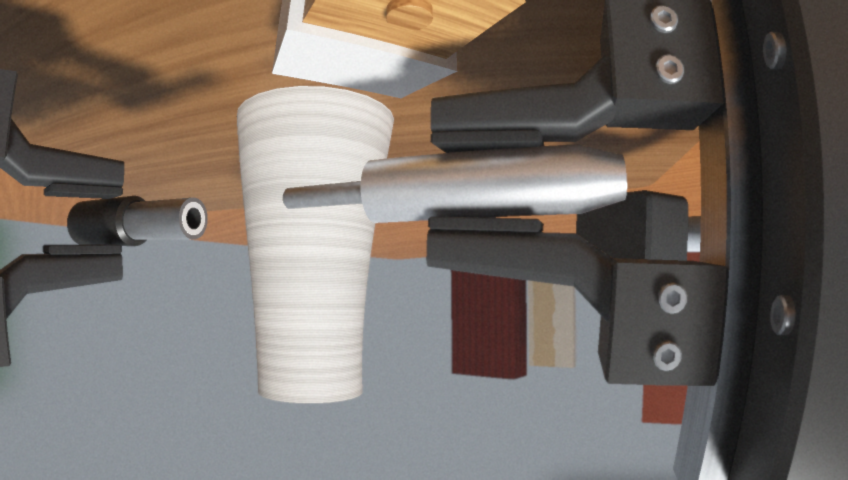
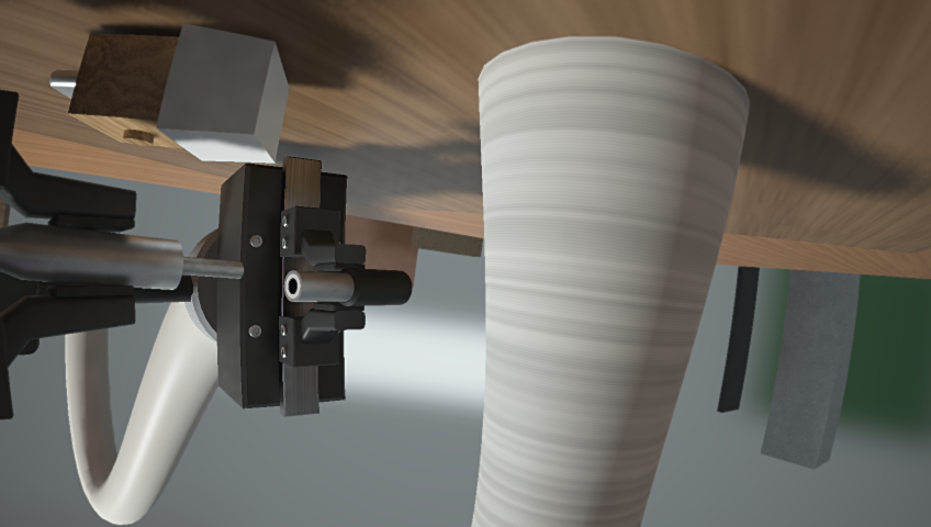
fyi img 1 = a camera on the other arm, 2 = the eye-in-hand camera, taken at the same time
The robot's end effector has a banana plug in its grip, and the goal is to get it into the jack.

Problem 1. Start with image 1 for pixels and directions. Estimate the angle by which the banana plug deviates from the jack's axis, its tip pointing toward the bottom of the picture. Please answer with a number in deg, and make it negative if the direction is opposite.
+2
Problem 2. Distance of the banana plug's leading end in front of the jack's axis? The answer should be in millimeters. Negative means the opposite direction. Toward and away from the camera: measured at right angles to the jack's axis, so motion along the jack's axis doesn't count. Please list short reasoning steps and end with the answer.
Image 1: tip at [286, 198], jack at [193, 218]
Image 2: tip at [241, 270], jack at [292, 286]
Let g be the gap along the axis, d the offset away from image 1's camera, and s the offset downward in image 1
s ≈ -3.0 mm
In image 1 it looks 17.6 mm out along the axis: 0.7 g + 0.71 d + 0.02 s = 17.6
In image 2 it looks 12.6 mm out along the axis: 0.81 g - 0.59 d - 0.05 s = 12.6
Solving: g = 19.5 mm, d = 5.7 mm
Answer: -5.7
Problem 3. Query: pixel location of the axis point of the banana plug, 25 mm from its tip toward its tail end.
[412, 188]
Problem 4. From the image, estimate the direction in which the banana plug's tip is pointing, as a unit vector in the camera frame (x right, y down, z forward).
[-0.95, 0.03, 0.30]
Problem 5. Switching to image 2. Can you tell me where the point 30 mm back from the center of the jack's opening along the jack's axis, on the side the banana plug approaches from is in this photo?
[193, 283]
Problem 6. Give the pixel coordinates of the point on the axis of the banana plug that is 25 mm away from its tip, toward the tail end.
[145, 262]
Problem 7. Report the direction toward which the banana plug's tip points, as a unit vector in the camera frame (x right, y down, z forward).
[0.57, 0.08, 0.82]
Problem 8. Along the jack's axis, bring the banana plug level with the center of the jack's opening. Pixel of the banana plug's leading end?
[304, 273]
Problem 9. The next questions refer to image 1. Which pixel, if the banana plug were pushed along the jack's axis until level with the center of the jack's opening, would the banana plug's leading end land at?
[211, 202]
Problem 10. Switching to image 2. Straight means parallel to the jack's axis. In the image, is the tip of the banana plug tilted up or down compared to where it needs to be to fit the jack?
down
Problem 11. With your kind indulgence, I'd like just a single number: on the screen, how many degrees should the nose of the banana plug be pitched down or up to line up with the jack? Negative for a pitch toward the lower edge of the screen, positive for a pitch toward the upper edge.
+2°
